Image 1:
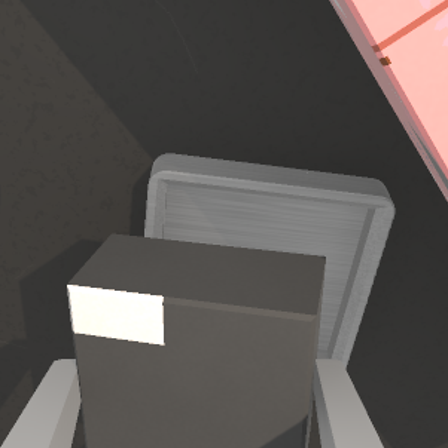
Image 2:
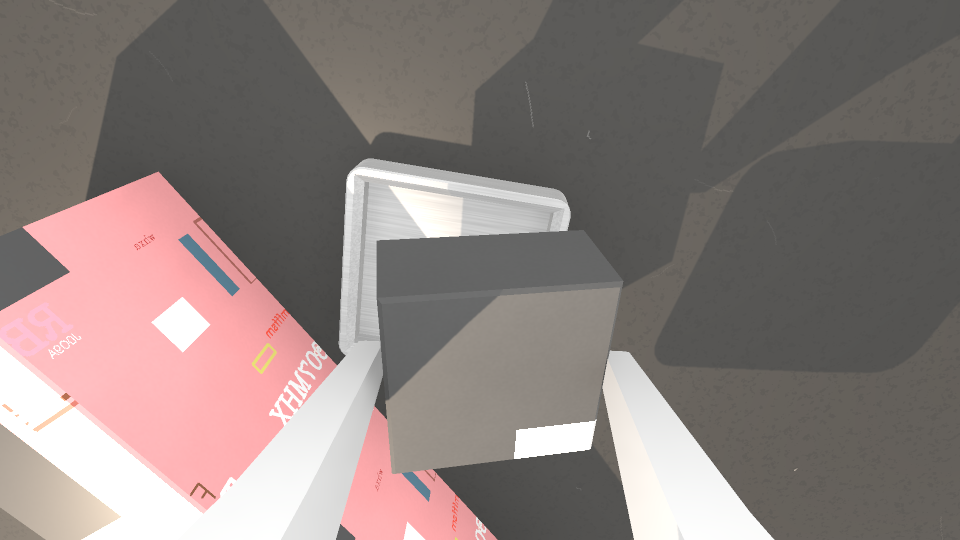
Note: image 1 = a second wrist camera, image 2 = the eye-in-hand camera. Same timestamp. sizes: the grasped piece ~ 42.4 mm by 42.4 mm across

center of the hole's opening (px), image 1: (256, 286)
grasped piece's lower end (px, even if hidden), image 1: (216, 333)
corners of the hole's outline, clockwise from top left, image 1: (166, 188), (377, 213), (330, 369), (150, 350)
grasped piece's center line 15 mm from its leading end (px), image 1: (198, 378)
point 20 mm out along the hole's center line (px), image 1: (260, 344)
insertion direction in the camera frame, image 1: [0.00, -0.52, 0.85]
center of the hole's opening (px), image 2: (446, 285)
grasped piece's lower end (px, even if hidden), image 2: (480, 318)
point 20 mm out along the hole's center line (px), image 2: (437, 326)
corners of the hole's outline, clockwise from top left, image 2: (362, 183), (554, 215), (518, 372), (352, 346)
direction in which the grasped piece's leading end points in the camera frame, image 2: [-0.18, -0.50, 0.85]
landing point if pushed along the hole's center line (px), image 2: (482, 286)
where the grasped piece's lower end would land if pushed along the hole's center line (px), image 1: (216, 287)

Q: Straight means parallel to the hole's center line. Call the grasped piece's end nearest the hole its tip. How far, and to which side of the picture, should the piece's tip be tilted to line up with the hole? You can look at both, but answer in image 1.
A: 12° to the left

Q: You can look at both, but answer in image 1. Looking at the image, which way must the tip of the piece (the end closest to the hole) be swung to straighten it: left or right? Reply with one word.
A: left

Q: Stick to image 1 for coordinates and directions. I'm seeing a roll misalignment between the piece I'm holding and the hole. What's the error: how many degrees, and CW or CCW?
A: 8° CCW

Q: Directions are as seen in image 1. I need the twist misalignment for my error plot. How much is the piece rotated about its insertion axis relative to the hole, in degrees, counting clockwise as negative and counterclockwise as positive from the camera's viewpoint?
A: 8°

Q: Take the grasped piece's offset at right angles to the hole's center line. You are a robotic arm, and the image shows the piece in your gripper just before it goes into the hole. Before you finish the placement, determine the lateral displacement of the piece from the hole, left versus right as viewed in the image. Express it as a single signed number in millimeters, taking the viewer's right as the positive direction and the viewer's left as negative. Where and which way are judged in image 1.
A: -9.1 mm

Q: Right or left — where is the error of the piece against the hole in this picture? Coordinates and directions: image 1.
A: Left

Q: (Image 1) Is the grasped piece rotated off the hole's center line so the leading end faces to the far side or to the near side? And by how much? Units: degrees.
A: 6° to the far side

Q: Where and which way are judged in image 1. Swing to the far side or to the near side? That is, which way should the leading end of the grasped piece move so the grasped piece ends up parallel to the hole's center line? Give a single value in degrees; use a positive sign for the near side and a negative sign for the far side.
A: +6

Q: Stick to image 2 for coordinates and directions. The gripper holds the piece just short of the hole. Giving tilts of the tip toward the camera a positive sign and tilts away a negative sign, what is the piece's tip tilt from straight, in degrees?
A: +4°
